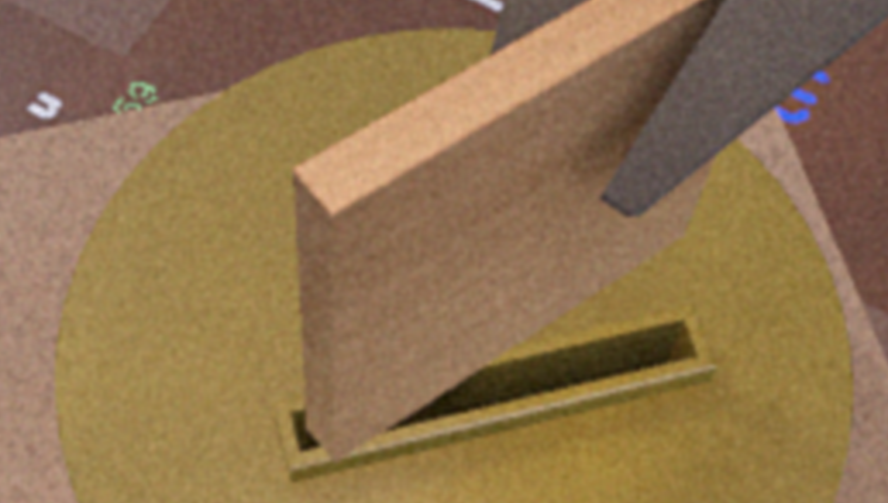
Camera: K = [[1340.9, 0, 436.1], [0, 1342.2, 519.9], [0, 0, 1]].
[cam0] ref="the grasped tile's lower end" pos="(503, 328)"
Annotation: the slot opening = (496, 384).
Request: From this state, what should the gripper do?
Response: Tilt the grasped tile's rear end 2.5° to the left and 2.0° nearer to the camera, pivoting on its leading end. Roll it 22.1° clockwise, as seen from its rear end. Then push it straight in.

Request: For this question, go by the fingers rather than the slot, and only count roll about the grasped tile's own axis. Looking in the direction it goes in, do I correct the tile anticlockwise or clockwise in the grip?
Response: anticlockwise

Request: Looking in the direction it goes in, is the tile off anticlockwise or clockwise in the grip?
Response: clockwise
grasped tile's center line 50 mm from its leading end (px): (560, 62)
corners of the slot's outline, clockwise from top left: (289, 412), (684, 318), (699, 356), (299, 452)
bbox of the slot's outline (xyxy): [289, 318, 699, 452]
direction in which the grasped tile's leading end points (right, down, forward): [-0.07, 0.38, 0.92]
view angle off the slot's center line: 26.9°
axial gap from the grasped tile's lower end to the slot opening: 16.3 mm
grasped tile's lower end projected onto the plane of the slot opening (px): (495, 384)
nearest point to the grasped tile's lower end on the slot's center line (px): (503, 328)
